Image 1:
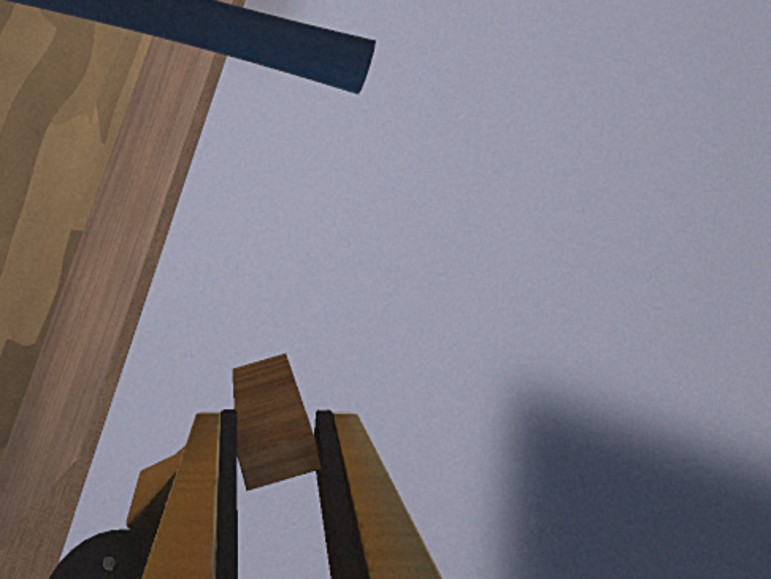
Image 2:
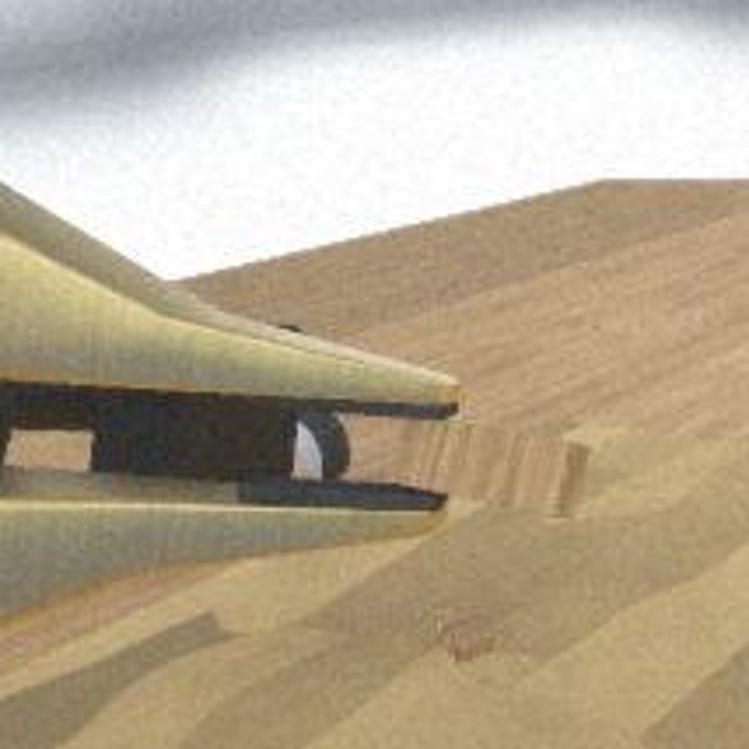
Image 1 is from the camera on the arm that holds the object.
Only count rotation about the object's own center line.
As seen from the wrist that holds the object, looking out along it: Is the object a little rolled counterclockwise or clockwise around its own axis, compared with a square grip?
Counterclockwise

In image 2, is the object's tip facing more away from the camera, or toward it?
Toward
